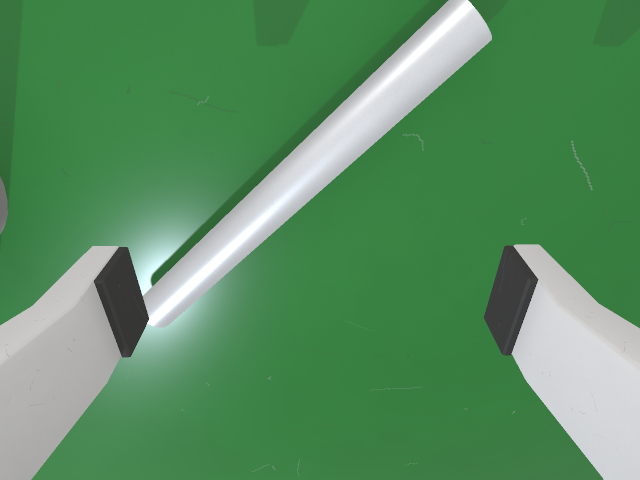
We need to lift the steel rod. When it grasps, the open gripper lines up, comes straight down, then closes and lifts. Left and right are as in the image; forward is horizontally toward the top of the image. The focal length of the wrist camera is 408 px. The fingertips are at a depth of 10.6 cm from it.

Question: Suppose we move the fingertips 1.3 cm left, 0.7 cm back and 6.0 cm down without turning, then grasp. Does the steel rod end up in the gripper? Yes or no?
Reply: Yes

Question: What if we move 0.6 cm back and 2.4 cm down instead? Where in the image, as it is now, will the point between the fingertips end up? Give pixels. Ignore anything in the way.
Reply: (316, 252)

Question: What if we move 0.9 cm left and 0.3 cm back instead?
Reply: (282, 294)

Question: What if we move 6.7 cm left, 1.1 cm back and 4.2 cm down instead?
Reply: (132, 234)

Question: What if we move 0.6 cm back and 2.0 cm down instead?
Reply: (316, 257)

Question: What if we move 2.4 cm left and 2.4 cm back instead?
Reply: (234, 350)

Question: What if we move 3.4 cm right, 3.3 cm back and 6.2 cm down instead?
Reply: (396, 254)
